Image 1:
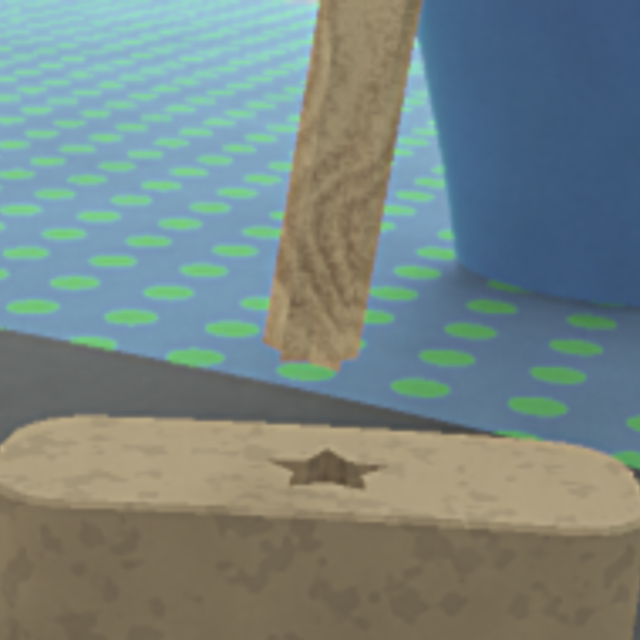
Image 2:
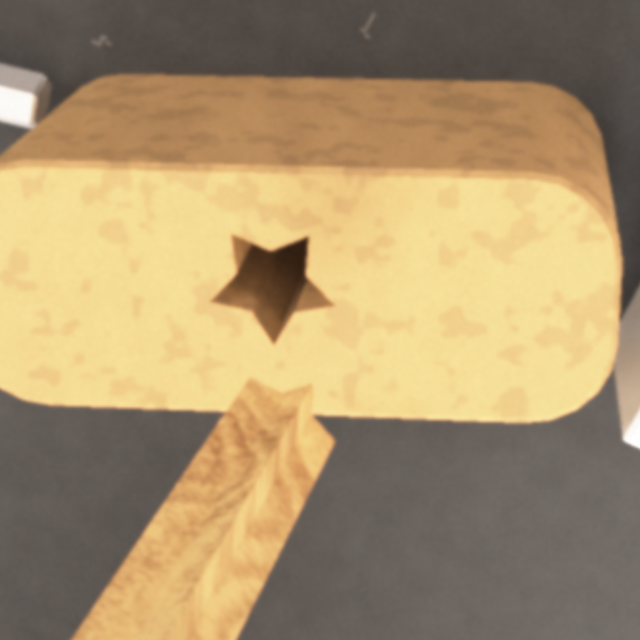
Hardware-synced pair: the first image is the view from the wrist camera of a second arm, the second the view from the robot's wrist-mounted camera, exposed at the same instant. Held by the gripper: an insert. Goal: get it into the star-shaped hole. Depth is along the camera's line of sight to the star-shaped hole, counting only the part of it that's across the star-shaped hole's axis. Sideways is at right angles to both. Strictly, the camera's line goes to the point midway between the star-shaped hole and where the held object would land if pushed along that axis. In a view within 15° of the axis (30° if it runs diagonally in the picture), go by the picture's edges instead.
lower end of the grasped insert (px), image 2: (283, 420)
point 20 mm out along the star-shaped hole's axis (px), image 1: (339, 260)
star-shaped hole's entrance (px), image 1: (327, 470)
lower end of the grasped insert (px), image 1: (309, 354)

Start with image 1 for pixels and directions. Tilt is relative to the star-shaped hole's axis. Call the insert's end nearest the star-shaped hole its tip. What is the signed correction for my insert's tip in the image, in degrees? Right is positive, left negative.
6°

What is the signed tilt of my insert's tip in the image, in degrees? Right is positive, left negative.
-6°
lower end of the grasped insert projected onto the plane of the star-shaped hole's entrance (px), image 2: (298, 376)
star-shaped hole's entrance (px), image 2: (271, 284)
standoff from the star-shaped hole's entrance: 0.0084 m

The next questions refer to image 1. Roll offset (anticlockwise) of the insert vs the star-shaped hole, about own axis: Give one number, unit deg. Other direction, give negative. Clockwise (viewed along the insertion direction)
0

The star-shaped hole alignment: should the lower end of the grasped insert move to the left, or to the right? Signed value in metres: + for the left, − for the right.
-0.0022
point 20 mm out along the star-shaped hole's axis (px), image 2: (226, 387)
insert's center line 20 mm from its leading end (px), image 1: (344, 152)
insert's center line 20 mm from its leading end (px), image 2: (206, 550)
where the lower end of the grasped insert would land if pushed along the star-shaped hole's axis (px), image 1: (305, 437)

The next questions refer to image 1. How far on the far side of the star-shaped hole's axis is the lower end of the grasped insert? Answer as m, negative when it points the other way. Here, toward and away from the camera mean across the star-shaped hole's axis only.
0.0090

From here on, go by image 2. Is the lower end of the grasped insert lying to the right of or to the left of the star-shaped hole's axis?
right

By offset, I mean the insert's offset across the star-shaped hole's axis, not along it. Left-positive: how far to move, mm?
5.3 mm
